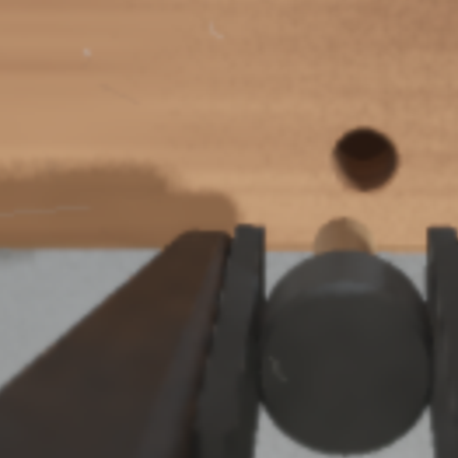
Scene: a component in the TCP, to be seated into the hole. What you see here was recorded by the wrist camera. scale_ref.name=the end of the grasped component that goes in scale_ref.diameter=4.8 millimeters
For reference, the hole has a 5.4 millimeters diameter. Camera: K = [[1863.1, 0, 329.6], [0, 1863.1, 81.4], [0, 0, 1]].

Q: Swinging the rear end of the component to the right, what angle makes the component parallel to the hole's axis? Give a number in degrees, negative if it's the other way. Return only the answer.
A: 0

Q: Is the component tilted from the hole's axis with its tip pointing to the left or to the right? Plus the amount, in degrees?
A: 0°

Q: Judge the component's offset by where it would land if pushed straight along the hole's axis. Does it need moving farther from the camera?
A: No.

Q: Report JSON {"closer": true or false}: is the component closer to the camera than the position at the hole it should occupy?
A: {"closer": false}

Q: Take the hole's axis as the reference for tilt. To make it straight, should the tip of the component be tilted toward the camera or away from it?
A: The tip should be tilted 2° toward the camera.

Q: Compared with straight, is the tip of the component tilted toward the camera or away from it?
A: The tip is tilted 2° away from the camera.
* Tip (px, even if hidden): [344, 245]
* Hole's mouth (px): [363, 160]
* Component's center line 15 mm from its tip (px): [344, 303]
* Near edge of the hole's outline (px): [363, 128]
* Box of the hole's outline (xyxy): [330, 128, 396, 192]

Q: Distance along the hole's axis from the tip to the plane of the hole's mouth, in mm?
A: Hard to tell from nearly end-on: roughly 0 to 15 mm. A side view would help.
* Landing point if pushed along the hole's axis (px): [344, 209]
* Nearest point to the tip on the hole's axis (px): [364, 194]
